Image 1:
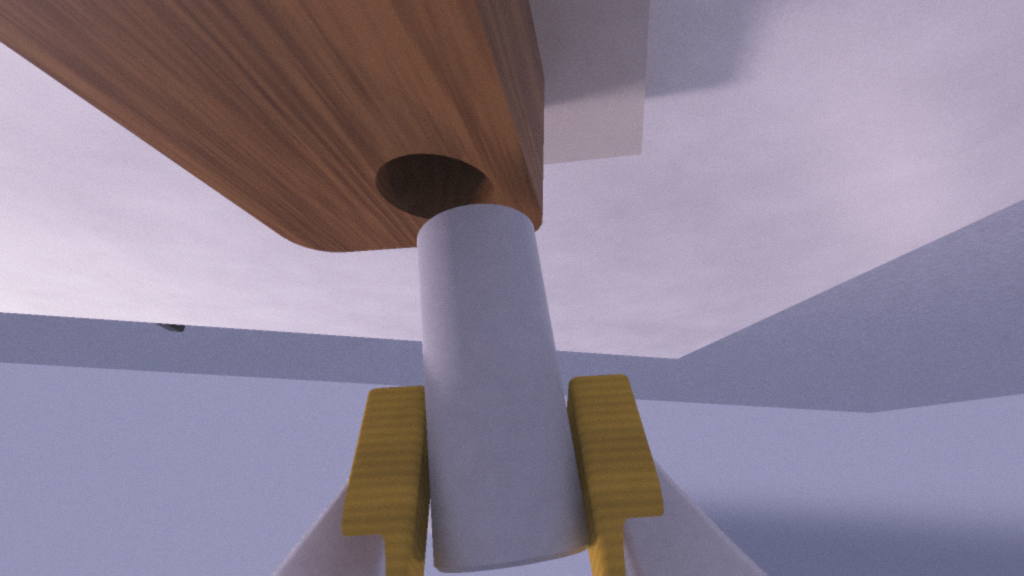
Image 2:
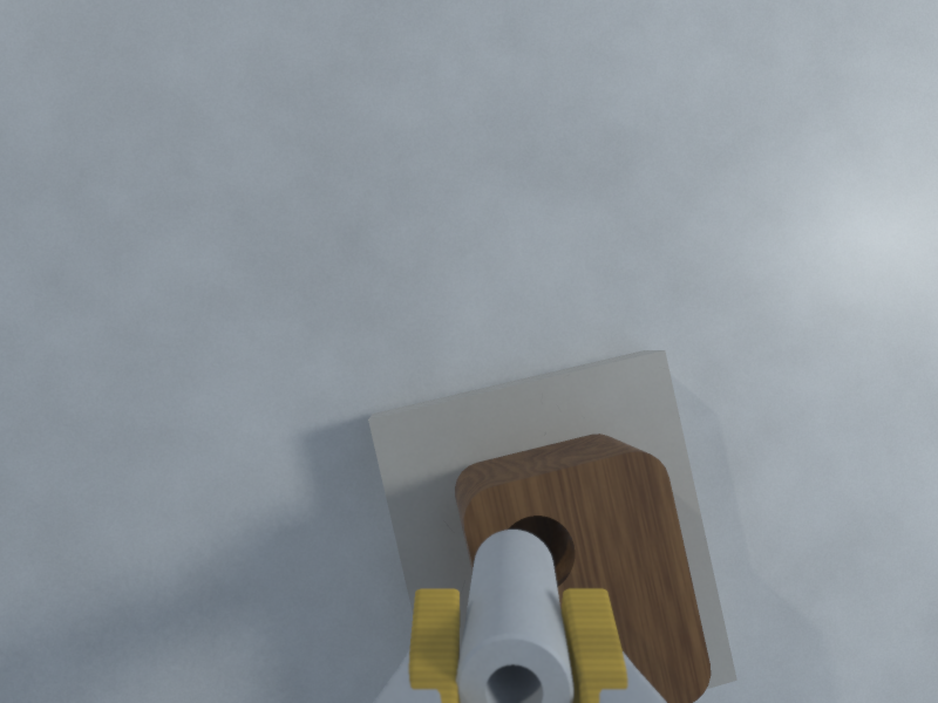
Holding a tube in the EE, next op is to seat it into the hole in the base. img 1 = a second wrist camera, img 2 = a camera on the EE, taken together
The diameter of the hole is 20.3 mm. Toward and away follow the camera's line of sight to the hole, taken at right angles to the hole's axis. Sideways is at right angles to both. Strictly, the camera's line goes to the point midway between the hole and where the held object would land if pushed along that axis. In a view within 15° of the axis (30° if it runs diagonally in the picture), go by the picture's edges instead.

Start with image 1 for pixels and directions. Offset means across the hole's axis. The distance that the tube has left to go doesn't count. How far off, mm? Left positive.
-7 mm
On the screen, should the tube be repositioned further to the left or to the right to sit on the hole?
It should be repositioned further to the left.
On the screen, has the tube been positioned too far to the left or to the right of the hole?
It has been positioned too far to the right.
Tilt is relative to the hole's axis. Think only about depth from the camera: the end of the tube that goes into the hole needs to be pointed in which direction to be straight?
Toward the camera
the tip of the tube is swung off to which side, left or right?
left
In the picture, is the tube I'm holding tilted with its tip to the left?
Yes
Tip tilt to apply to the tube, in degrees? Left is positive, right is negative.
-9°
